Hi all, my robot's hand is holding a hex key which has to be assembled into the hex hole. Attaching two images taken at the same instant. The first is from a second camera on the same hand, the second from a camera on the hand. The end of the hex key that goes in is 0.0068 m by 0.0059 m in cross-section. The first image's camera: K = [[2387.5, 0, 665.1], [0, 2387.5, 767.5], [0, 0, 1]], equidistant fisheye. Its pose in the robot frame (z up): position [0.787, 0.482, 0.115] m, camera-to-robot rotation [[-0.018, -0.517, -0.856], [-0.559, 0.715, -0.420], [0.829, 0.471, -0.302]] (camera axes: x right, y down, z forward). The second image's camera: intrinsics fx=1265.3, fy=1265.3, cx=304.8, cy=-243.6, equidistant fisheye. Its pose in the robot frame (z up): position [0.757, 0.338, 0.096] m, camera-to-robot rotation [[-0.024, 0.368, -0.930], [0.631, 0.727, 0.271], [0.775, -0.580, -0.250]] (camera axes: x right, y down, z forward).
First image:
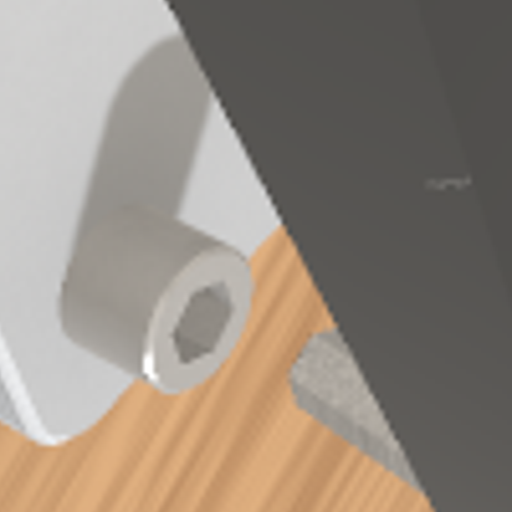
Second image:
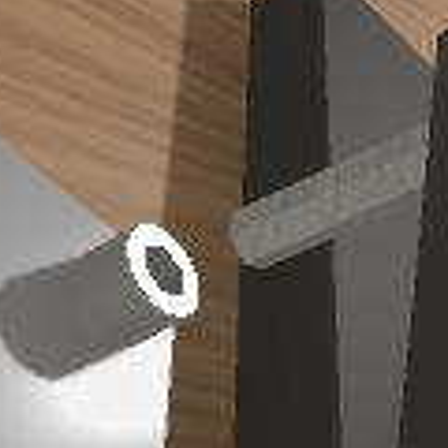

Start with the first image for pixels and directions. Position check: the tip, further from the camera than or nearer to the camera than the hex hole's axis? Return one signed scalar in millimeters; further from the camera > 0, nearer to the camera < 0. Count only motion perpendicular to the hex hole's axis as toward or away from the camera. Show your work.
The first image: tip at (317, 362), hex hole at (203, 322)
The second image: tip at (243, 242), hex hole at (164, 269)
Let g be the gap along the axis, d the offset away from the first image's camera, and s the offset downward in the first image
s ≈ -1.3 mm
In the first image it looks 8.6 mm out along the axis: 0.84 g + 0.54 d = 8.6
In the second image it looks 1.5 mm across the axis (down is positive): -0.9 d + 0.43 s = 1.5
Solving: g = 11.7 mm, d = -2.3 mm
Answer: -2.3
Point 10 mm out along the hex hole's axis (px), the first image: (305, 375)
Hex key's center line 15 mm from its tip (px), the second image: (366, 186)
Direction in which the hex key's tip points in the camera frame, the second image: [-0.84, 0.49, 0.21]
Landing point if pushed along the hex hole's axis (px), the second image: (162, 286)
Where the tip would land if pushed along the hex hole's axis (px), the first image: (196, 299)
